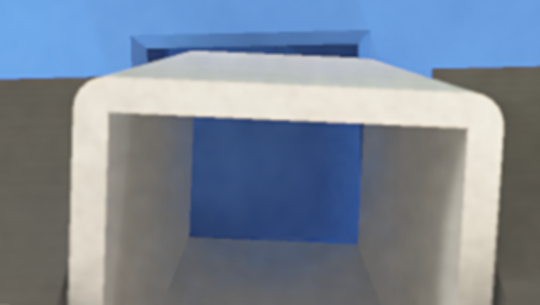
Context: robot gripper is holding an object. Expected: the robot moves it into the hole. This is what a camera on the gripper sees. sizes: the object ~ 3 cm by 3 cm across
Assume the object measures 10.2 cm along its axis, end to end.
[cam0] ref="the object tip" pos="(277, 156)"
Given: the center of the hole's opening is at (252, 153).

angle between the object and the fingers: 19 degrees
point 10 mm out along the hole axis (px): (244, 160)
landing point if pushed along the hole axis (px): (278, 155)
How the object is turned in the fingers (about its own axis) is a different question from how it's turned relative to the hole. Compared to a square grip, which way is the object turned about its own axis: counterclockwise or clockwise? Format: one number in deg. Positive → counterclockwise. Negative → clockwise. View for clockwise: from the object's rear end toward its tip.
-4
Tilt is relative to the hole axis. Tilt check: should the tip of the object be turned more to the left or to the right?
right
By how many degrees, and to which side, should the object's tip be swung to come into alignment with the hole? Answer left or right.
6 degrees, right
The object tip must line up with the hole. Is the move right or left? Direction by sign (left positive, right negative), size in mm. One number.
3.9
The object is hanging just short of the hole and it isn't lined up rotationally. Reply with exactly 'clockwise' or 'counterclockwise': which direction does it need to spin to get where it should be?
counterclockwise
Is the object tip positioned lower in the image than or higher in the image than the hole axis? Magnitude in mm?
0.3 mm lower
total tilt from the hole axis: 6 degrees
